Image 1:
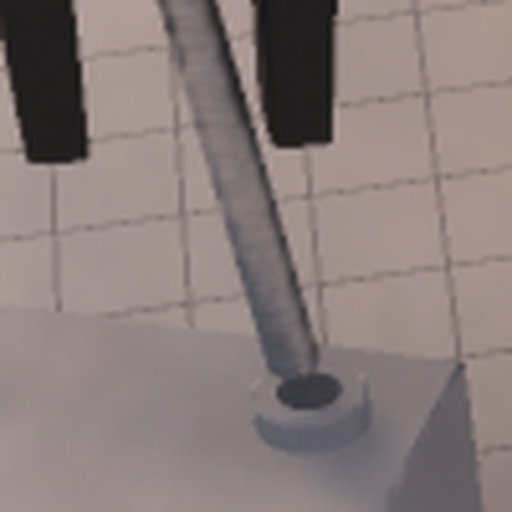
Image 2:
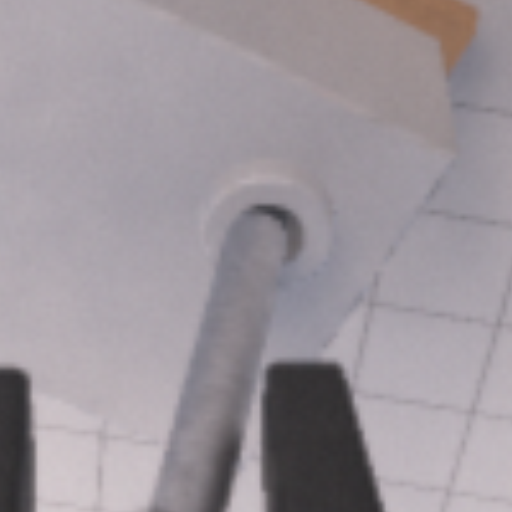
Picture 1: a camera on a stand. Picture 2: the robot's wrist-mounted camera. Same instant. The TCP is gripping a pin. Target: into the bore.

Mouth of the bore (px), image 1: (309, 390)
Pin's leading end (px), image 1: (295, 366)
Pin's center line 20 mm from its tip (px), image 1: (247, 204)
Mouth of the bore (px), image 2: (267, 236)
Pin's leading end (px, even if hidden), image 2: (257, 237)
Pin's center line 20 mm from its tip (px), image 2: (226, 361)
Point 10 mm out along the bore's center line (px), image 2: (266, 295)
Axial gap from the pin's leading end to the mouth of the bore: 2.3 mm
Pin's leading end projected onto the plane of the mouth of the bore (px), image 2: (257, 223)
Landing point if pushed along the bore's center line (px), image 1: (298, 385)
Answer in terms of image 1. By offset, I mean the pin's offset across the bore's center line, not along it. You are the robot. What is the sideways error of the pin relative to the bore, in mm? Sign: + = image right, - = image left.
-1.0 mm
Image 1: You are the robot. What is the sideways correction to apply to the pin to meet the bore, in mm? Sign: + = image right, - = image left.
+1.0 mm
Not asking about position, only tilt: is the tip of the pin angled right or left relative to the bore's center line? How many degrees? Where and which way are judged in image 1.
6° right
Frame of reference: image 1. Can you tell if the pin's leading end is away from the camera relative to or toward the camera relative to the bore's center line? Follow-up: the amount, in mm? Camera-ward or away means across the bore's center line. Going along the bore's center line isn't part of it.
1.3 mm away
